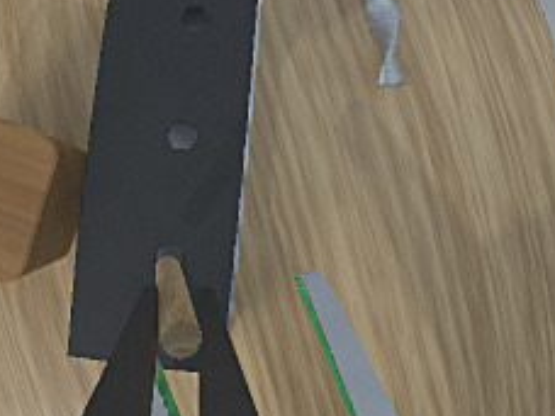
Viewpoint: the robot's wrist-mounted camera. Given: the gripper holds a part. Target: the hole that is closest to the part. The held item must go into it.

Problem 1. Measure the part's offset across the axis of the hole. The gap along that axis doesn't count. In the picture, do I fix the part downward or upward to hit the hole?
Fix it upward in the picture.
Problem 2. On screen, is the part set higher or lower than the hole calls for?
lower
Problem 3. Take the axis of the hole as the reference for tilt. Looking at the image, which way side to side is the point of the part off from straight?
Left
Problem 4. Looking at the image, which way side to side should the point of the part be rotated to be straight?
Right
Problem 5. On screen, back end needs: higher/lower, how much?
Higher, 4°
